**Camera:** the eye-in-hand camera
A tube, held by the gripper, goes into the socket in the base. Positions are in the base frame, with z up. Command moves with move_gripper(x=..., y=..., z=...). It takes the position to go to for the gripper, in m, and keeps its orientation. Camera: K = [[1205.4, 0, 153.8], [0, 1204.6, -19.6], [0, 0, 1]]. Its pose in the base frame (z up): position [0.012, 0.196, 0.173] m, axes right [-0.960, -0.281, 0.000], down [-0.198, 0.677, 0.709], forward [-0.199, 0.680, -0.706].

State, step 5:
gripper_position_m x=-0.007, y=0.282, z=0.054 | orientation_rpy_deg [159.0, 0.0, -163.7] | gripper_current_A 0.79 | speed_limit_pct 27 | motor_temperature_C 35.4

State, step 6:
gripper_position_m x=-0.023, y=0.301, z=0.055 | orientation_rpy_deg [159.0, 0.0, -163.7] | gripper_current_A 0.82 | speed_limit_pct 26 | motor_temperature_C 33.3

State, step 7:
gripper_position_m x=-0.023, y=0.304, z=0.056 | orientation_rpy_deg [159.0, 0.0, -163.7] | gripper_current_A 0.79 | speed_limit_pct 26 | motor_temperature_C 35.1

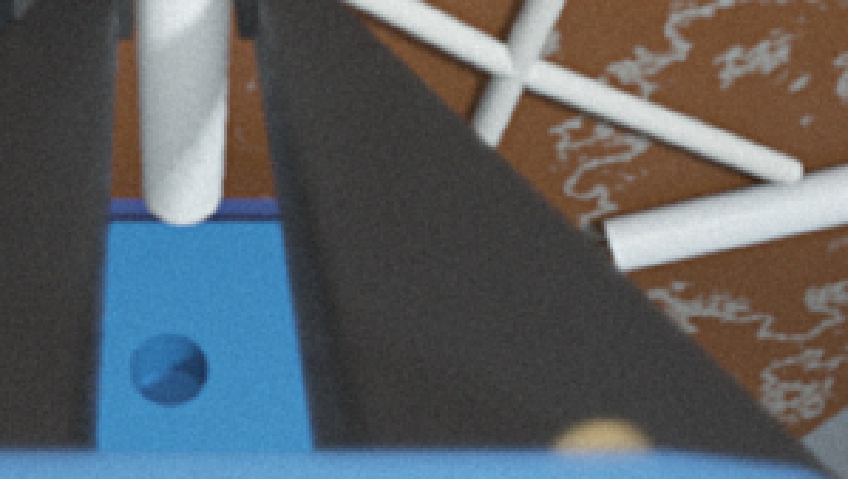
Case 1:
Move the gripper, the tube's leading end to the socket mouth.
move_gripper(x=-0.041, y=0.370, z=0.053)
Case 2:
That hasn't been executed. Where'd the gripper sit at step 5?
x=-0.007, y=0.282, z=0.054
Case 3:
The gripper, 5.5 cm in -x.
move_gripper(x=-0.078, y=0.304, z=0.056)
